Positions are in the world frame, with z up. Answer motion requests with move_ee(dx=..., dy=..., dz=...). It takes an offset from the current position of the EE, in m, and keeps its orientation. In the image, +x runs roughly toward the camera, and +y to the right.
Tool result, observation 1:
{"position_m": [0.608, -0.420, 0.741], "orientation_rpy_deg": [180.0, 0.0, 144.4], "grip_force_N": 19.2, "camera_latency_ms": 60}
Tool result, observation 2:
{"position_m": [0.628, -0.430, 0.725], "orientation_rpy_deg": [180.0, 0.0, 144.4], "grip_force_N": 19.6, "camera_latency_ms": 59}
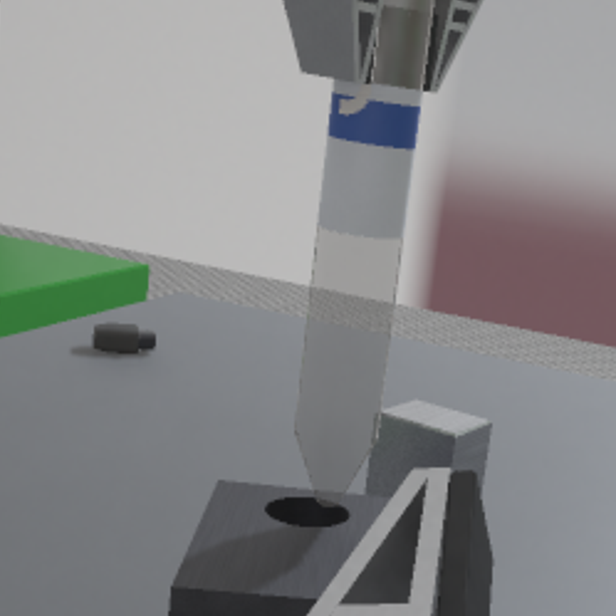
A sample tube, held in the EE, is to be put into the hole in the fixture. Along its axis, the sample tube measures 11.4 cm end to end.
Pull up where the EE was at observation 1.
[0.608, -0.420, 0.741]
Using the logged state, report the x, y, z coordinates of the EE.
[0.628, -0.430, 0.725]
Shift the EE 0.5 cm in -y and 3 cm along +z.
move_ee(dx=0.000, dy=-0.005, dz=0.030)
